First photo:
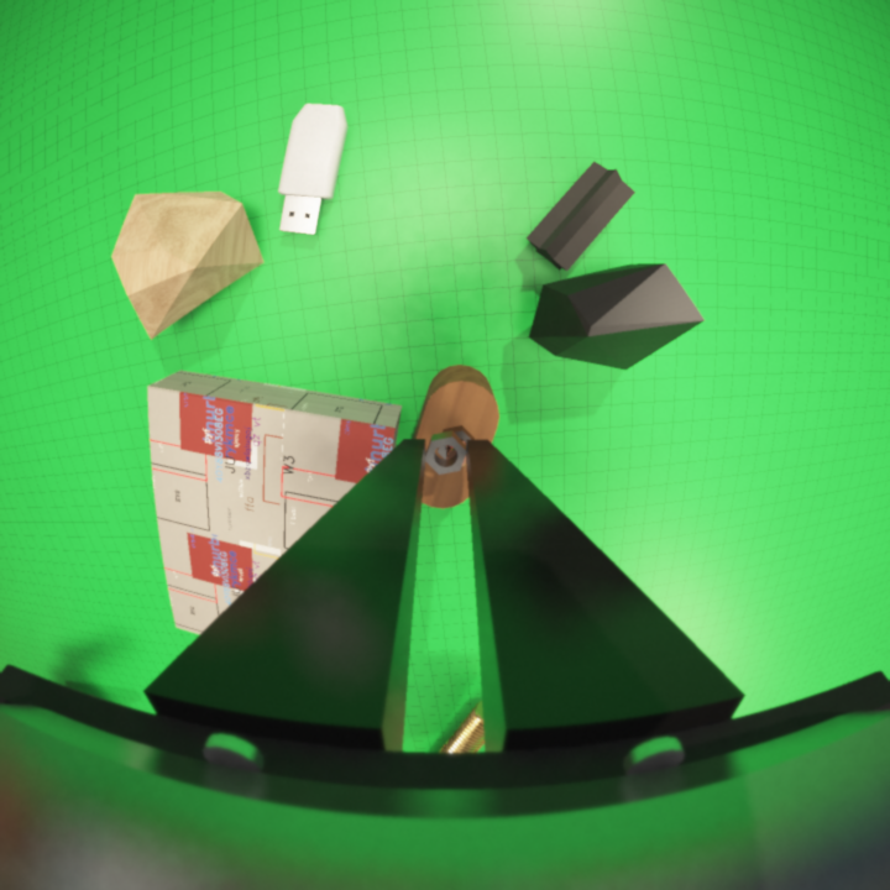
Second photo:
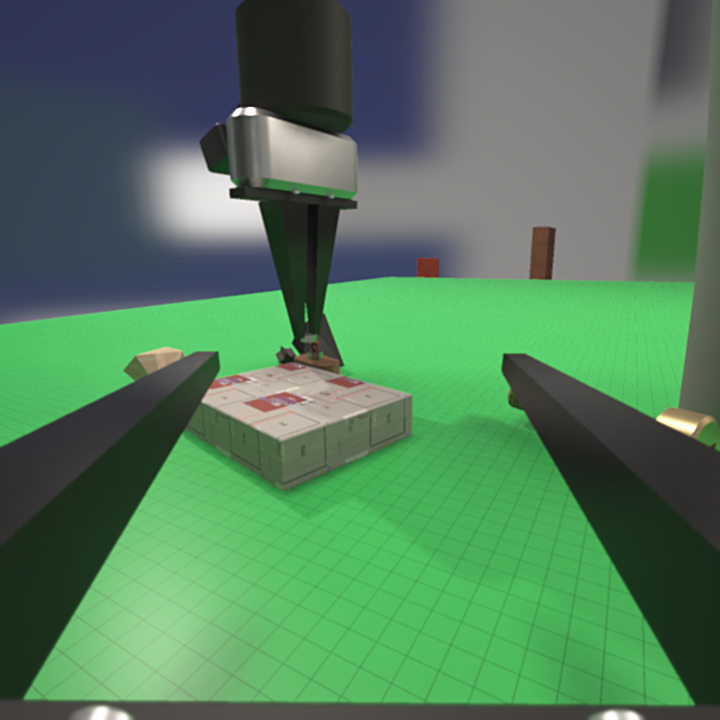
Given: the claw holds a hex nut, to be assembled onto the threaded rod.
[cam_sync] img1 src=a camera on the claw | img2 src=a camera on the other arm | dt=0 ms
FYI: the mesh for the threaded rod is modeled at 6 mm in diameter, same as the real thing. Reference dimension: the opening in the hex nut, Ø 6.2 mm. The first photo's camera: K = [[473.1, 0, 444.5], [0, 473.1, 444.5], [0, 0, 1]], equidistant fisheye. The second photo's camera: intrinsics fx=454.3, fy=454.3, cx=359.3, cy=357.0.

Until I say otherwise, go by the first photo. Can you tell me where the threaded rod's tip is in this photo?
(457, 458)

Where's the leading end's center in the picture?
(445, 448)

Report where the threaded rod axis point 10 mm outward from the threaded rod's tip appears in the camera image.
(457, 474)

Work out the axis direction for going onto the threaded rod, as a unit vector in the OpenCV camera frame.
[0.00, -0.37, 0.93]

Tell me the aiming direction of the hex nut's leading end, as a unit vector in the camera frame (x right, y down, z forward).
[0.00, -0.37, 0.93]

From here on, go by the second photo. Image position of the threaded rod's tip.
(314, 341)

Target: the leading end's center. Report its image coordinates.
(308, 341)

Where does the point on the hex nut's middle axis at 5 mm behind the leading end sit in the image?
(308, 334)

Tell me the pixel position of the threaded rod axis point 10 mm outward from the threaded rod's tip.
(314, 327)

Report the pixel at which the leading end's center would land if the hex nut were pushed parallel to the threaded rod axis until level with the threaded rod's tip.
(308, 341)

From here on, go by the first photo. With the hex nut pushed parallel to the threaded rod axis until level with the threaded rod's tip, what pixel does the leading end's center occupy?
(445, 448)

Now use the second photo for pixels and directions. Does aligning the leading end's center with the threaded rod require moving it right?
yes

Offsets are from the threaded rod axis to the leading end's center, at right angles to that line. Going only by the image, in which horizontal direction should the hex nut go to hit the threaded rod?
Rightward

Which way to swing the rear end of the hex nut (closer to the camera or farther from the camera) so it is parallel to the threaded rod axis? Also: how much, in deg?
0°

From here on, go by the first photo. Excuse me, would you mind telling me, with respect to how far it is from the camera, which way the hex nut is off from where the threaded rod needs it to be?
Too near the camera

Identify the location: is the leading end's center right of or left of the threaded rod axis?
left

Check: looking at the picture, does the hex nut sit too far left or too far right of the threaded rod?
Too far left
